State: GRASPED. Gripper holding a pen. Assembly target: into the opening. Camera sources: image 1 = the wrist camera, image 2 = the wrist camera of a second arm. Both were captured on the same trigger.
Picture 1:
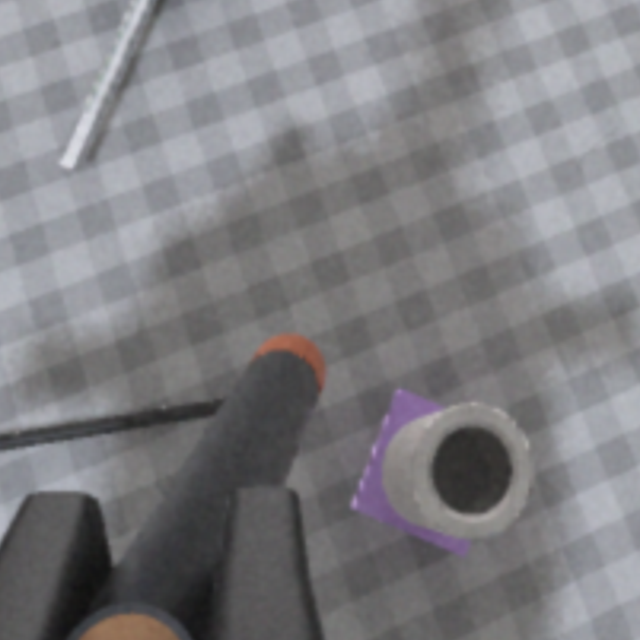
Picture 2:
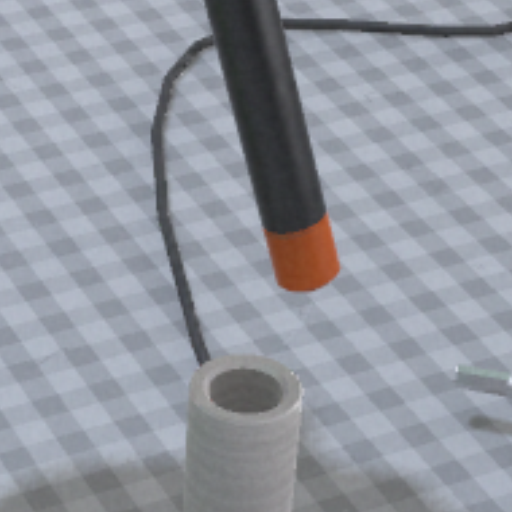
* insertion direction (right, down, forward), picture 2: [0.00, 0.76, 0.65]
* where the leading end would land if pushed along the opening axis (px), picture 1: [288, 372]
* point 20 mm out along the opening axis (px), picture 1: [494, 469]
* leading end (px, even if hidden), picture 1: [288, 371]
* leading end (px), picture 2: [309, 278]
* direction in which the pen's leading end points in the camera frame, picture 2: [0.27, 0.80, 0.54]
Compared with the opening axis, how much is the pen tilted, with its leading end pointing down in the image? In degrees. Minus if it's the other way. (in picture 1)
-16
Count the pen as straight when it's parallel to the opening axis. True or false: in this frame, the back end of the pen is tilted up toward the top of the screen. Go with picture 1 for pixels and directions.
False
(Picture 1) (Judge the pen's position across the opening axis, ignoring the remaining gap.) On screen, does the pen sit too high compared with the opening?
Yes
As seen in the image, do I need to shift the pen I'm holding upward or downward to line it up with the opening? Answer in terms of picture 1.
downward
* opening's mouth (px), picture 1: [472, 470]
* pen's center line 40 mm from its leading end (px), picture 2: [253, 52]
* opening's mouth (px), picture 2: [245, 386]
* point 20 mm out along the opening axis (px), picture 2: [253, 278]
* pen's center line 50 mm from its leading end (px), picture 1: [232, 480]
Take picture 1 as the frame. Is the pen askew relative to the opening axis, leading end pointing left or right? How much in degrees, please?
right, 7°
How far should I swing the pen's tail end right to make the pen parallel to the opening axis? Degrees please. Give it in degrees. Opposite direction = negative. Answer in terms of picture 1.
+7
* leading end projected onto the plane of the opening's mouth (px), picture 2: [308, 285]
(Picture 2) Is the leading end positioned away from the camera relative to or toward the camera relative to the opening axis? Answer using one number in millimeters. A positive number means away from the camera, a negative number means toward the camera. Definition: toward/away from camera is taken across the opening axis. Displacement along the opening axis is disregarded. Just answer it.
+27.5
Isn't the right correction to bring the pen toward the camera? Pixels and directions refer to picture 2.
Yes
